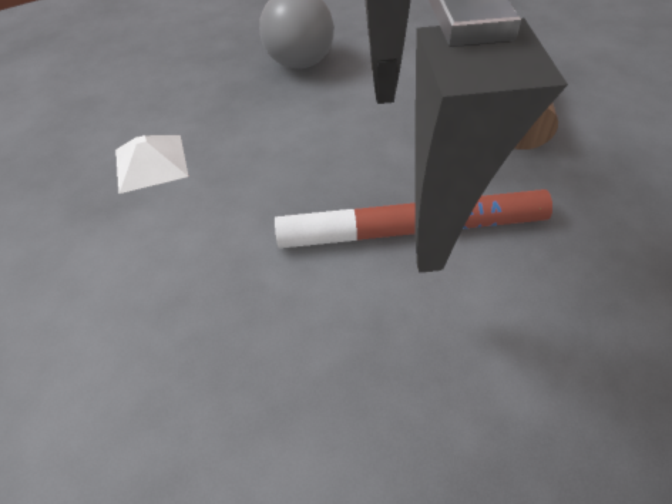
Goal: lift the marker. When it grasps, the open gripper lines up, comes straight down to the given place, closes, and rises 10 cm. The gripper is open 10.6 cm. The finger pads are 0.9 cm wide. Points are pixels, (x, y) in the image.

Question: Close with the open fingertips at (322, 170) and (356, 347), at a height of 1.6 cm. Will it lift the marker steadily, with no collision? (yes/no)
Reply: no
